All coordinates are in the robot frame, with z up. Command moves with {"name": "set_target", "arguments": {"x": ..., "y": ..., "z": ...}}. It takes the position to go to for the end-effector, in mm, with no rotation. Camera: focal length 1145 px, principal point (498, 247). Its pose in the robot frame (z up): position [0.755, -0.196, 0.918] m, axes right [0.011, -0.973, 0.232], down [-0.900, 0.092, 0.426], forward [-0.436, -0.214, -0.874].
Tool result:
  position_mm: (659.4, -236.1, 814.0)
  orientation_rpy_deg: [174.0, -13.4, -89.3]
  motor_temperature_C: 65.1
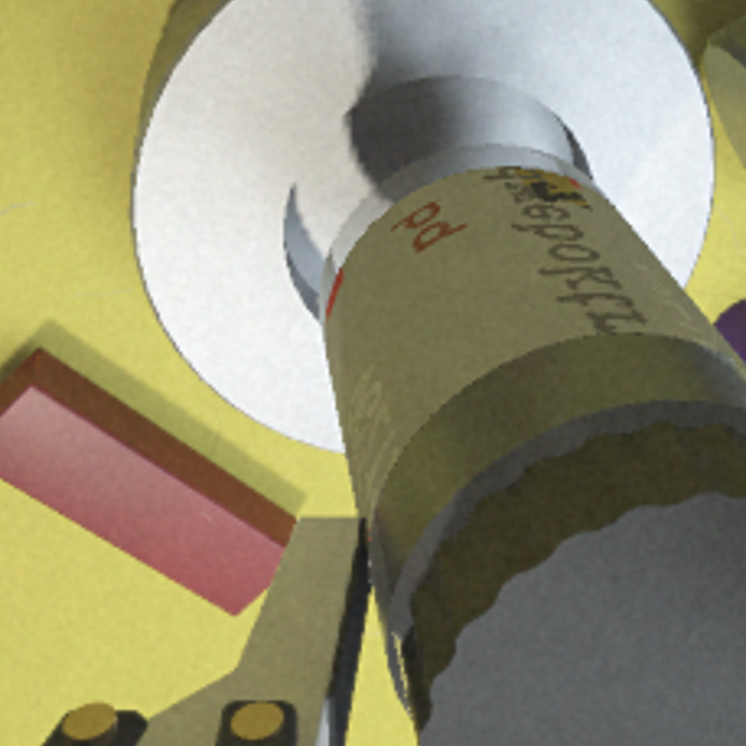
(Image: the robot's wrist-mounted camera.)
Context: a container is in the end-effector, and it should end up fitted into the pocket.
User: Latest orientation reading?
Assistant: [174.0, -13.4, -89.3]
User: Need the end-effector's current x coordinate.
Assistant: 659.4 mm
